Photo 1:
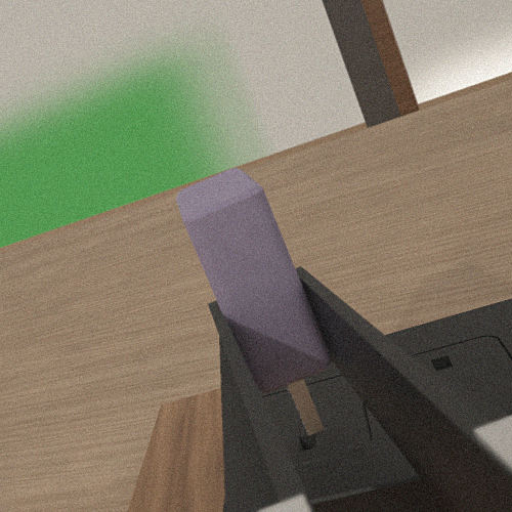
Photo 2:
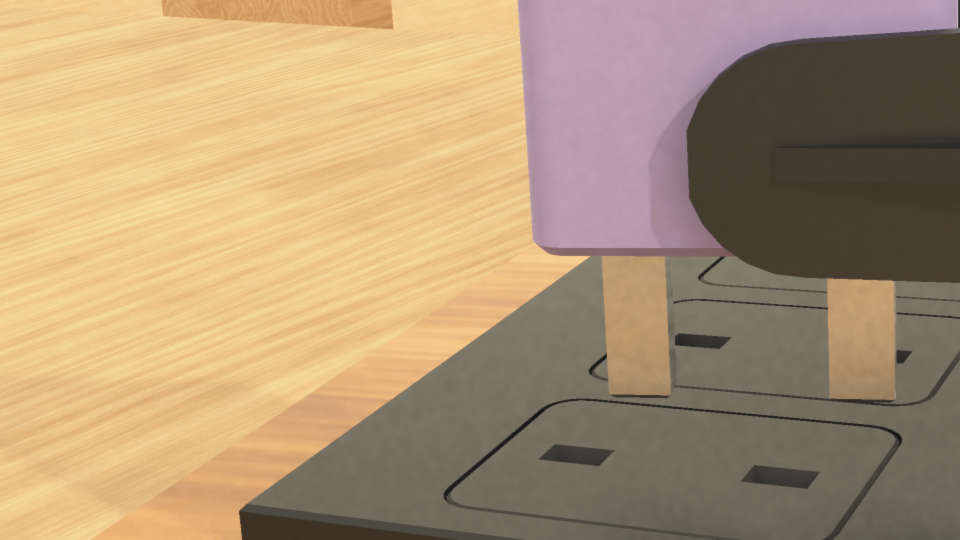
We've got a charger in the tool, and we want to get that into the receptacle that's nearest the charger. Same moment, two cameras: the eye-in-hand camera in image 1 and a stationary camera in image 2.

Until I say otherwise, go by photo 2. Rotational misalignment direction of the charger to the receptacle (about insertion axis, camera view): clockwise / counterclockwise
counterclockwise
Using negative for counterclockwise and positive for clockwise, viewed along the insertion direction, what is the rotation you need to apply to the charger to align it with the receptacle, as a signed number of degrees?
+11°
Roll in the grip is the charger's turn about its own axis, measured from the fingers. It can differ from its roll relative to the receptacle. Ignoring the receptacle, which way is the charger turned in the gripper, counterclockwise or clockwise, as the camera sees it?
It's turned clockwise in the gripper.
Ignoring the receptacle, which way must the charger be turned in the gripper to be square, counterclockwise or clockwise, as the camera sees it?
It must be turned counterclockwise in the gripper.
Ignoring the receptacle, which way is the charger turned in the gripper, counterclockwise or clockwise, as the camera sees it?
It's turned clockwise in the gripper.
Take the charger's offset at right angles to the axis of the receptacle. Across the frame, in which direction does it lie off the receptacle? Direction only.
right
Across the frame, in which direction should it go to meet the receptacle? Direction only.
left
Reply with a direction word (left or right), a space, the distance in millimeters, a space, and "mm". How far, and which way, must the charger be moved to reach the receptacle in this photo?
left 8 mm
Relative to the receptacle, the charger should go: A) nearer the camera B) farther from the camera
B
